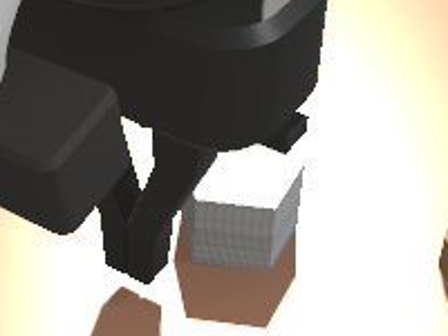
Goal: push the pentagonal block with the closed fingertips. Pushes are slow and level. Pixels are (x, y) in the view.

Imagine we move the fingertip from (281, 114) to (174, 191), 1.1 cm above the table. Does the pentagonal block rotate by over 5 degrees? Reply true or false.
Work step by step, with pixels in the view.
In the view, it goes mostly left.
The center of mass is at (238, 200). Projected to the push's height, it's at (238, 206).
The push's line passes above the center of mass.
Pushing left, above the center of mass, turns it counterclockwise.
Answer: true
